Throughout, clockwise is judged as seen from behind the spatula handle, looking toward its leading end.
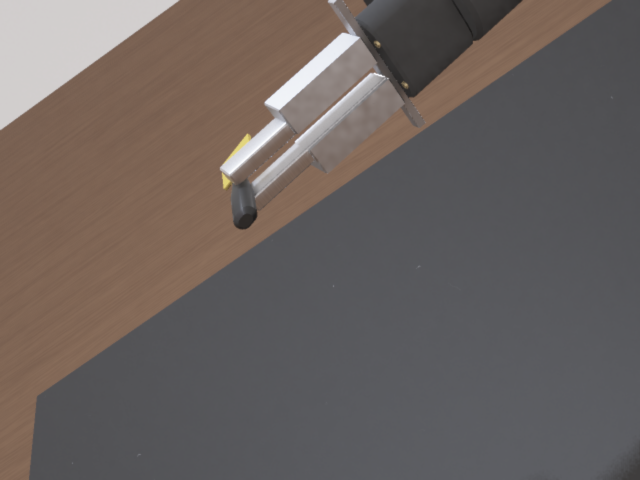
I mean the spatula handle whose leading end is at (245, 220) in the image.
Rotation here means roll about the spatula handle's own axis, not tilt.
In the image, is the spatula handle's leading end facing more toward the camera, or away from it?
Toward

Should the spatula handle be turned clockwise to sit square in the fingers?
No
